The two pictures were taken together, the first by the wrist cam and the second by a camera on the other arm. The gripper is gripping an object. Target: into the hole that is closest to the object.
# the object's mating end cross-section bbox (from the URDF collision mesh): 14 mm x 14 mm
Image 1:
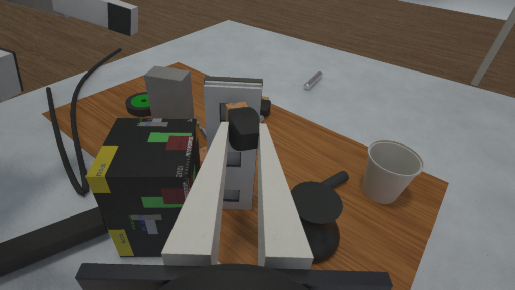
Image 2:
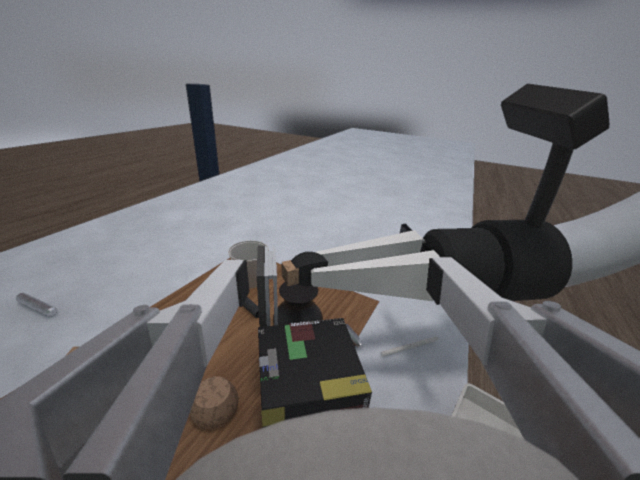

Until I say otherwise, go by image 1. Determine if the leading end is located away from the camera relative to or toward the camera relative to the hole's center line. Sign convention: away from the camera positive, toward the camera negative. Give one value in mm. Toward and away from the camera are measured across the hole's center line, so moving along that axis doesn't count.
-6.6
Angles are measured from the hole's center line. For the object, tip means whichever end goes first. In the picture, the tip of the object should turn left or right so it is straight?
right
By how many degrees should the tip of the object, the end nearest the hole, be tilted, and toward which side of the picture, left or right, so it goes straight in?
16.8° to the right
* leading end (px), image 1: (235, 111)
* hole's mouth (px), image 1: (231, 113)
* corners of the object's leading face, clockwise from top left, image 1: (225, 103), (244, 101), (244, 117), (225, 120)
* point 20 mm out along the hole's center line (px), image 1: (229, 129)
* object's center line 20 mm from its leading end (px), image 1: (242, 127)
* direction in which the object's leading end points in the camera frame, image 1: [-0.29, -0.62, 0.73]
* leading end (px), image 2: (284, 273)
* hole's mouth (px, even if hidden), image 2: (276, 283)
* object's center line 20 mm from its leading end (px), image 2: (308, 268)
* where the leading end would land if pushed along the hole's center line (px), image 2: (276, 274)
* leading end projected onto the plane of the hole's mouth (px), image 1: (235, 106)
